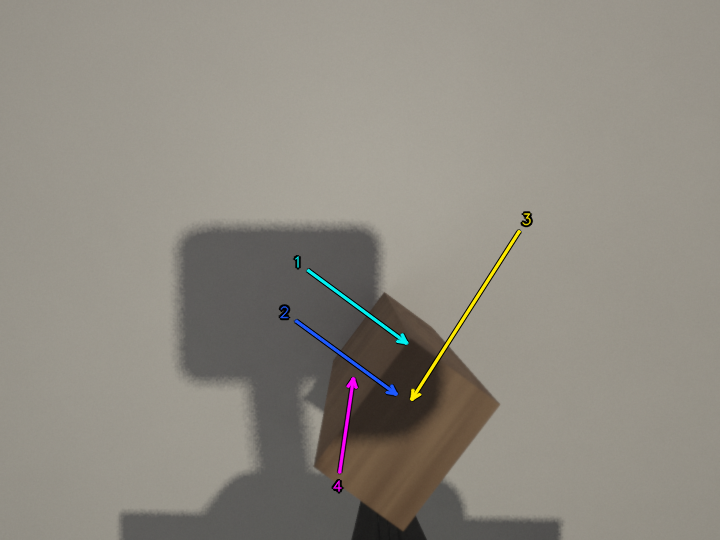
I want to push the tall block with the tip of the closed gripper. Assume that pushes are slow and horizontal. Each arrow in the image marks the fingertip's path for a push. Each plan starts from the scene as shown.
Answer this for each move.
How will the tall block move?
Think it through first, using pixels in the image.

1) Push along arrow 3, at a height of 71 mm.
Center of mass: (391, 375)
Path: (519, 231) to (412, 399)
The push is 71 mm up, and the edge of the base is 15 mm past the center of mass.
Tipping takes table friction over about 0.2, and most tables have more.
Answer: It starts to tip over.

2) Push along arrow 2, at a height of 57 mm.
Center of mass: (391, 375)
Path: (296, 321) to (395, 393)
The push is 57 mm up, and the edge of the base is 10 mm past the center of mass.
Tipping takes table friction over about 0.2, and most tables have more.
Answer: It starts to tip over.
